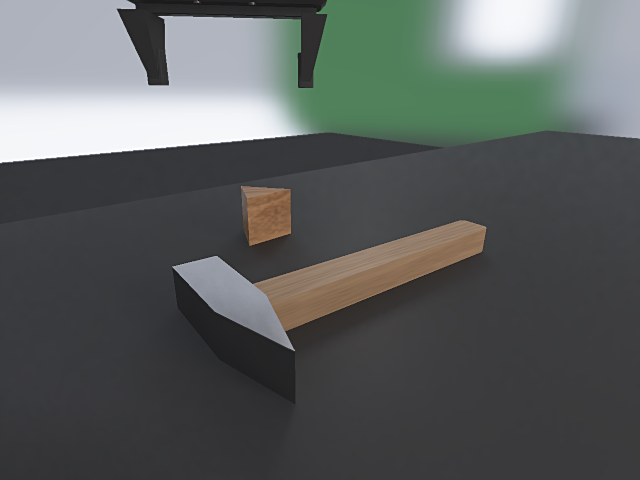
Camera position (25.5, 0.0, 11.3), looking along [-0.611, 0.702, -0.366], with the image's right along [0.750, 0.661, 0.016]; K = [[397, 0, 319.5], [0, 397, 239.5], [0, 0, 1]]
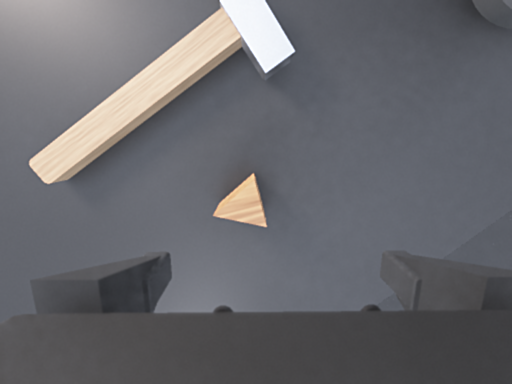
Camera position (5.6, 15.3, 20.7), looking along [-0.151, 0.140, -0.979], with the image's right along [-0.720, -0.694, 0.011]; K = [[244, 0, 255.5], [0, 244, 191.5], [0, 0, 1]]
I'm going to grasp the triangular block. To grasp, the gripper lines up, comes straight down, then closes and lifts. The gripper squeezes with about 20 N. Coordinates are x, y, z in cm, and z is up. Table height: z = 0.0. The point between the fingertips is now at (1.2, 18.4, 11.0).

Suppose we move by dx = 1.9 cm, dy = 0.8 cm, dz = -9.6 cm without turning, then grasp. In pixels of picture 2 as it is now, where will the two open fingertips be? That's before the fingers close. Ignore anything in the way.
(185, 198) and (297, 197)

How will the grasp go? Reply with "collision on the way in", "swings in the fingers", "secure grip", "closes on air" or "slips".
secure grip
